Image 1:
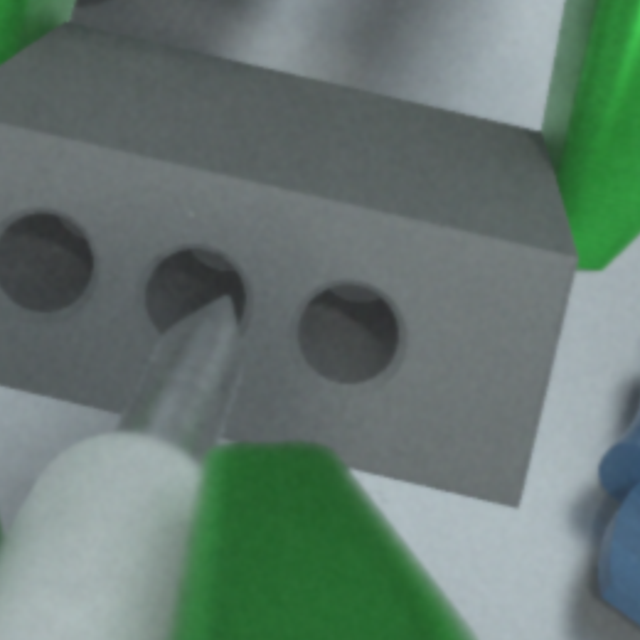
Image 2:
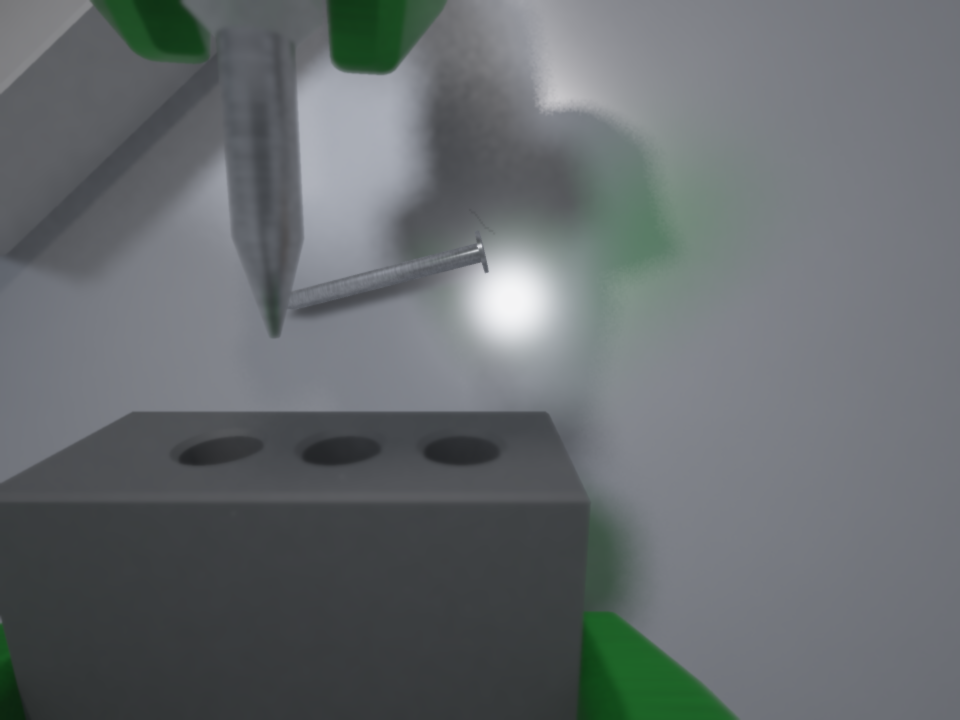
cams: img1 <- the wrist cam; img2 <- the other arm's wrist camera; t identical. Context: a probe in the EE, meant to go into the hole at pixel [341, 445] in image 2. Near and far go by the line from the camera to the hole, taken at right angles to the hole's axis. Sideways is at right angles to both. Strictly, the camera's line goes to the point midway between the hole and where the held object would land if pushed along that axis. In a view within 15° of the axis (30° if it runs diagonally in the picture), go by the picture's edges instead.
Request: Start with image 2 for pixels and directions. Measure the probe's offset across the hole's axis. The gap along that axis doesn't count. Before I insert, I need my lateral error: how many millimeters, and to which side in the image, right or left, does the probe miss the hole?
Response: 5.0 mm, left
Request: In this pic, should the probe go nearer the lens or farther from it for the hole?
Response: Farther
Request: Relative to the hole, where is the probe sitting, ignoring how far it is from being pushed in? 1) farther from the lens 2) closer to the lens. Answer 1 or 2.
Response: 2
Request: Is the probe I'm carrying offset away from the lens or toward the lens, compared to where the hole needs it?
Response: It's offset toward the lens.
